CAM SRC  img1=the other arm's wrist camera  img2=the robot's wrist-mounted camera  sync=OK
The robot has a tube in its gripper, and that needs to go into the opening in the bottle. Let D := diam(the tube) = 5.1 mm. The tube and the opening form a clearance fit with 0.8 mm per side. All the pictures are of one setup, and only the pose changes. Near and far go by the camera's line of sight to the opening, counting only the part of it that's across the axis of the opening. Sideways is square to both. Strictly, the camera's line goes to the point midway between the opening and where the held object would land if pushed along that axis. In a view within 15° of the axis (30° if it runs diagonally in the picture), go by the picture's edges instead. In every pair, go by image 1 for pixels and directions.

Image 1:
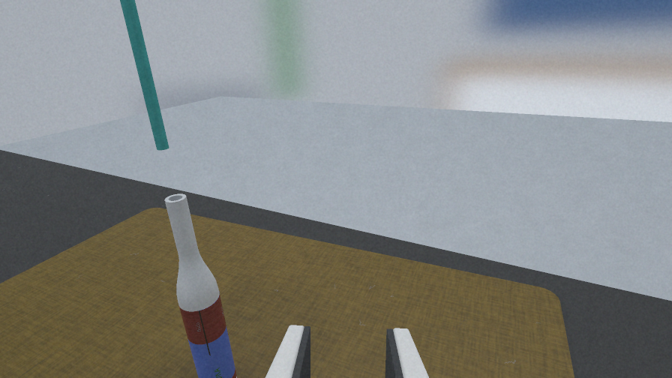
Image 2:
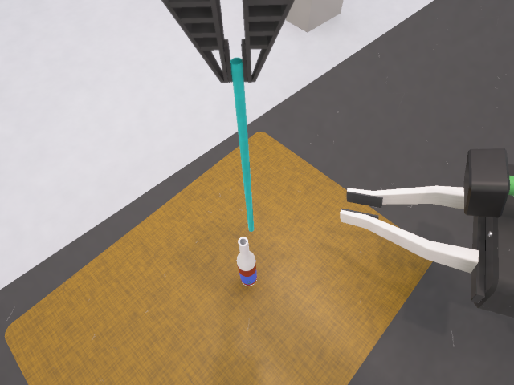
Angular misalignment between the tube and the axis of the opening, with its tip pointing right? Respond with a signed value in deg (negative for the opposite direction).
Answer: 0

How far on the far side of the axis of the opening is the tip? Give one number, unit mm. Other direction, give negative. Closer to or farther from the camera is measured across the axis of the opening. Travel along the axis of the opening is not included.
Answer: -9.2

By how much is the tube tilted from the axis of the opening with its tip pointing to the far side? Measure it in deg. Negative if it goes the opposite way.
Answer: 0

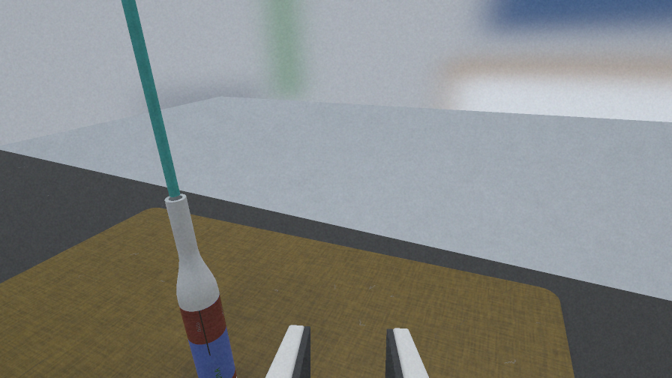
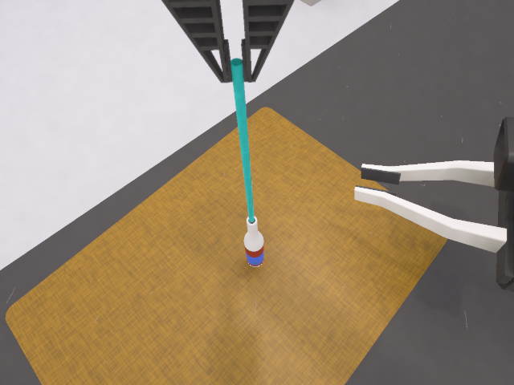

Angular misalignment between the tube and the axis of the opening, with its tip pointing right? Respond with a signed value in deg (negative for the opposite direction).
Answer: 0

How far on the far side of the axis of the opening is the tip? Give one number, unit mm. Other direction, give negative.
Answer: 0.0

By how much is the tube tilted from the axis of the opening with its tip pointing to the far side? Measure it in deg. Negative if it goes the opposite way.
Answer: 0

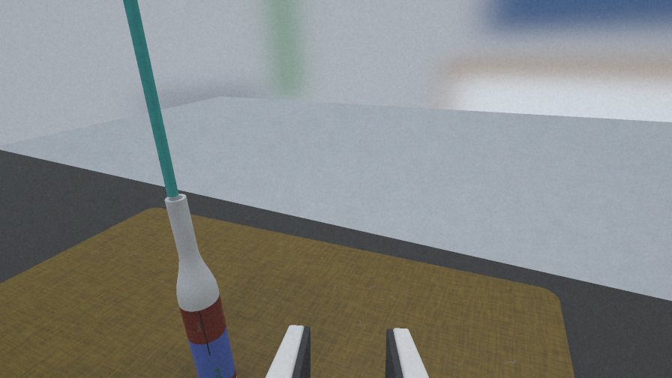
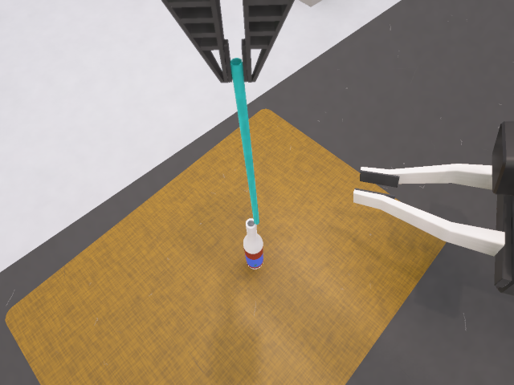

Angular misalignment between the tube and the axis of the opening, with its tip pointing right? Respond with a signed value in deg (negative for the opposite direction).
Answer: -1

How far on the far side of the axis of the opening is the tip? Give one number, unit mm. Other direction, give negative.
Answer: -5.4

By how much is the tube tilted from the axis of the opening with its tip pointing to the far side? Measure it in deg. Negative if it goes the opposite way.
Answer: -1

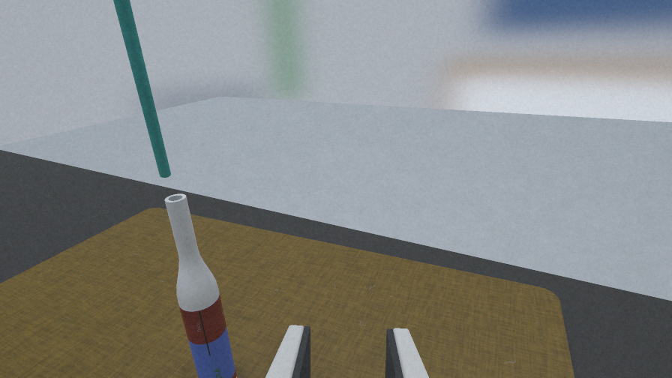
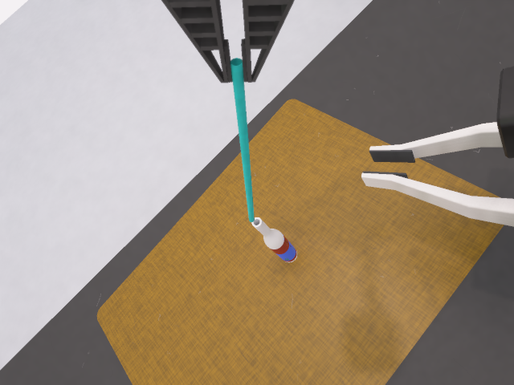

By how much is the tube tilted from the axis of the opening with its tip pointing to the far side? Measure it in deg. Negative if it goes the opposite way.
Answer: 18

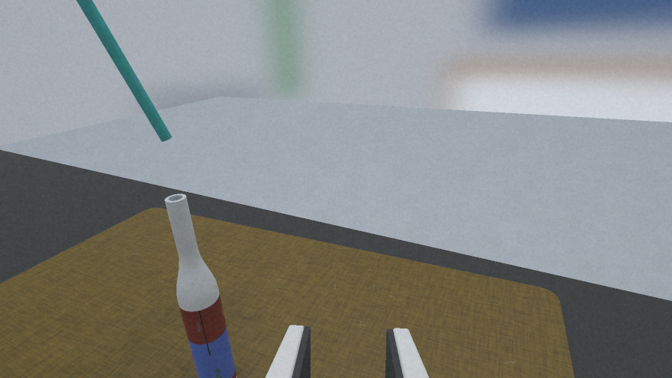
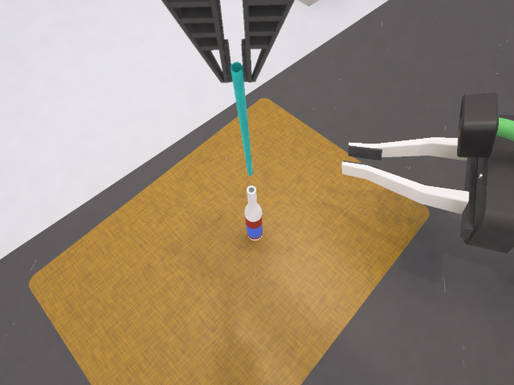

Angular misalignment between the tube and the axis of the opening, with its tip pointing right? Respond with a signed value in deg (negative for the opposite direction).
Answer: 17

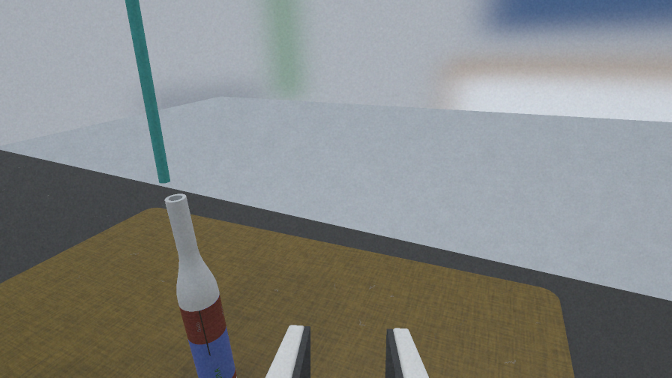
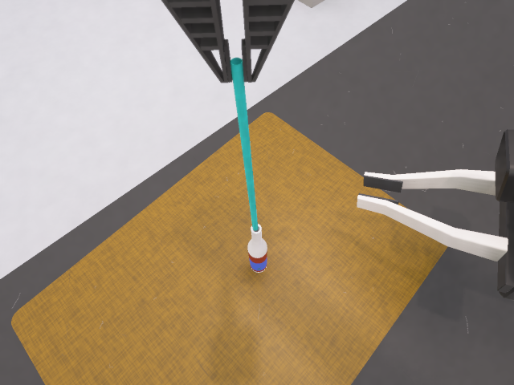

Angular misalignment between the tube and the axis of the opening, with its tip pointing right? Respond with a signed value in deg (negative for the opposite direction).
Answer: -3

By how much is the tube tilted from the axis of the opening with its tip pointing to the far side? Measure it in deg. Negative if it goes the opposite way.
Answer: -1
